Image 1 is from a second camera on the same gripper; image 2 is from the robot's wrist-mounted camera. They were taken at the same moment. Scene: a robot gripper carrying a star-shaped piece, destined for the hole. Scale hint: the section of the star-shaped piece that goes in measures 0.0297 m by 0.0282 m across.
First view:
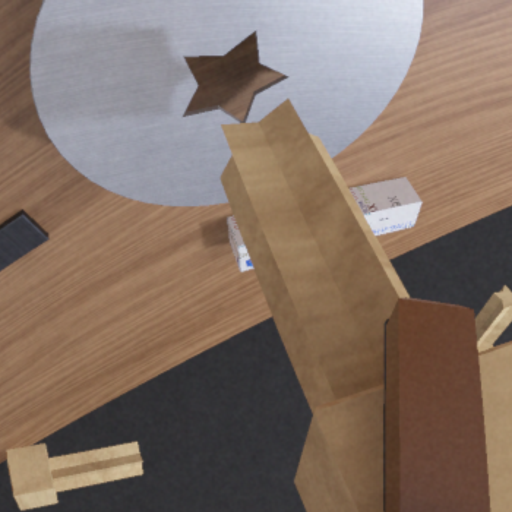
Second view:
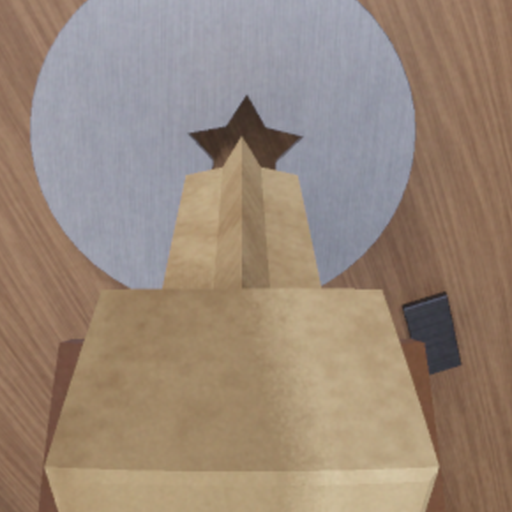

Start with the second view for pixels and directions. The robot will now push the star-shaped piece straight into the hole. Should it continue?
Yes. It's lined up and straight, so push it straight in.
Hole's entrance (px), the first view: [231, 82]
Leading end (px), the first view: [265, 144]
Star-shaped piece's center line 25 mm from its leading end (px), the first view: [295, 207]
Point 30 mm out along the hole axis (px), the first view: [256, 137]
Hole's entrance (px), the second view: [245, 152]
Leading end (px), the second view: [241, 191]
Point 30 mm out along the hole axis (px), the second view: [245, 187]
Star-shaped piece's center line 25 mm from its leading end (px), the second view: [241, 232]
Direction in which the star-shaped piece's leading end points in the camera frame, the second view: [0.00, -0.57, 0.82]
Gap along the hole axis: 35.1 mm
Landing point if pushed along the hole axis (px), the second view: [241, 149]
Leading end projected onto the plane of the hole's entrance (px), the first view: [234, 79]
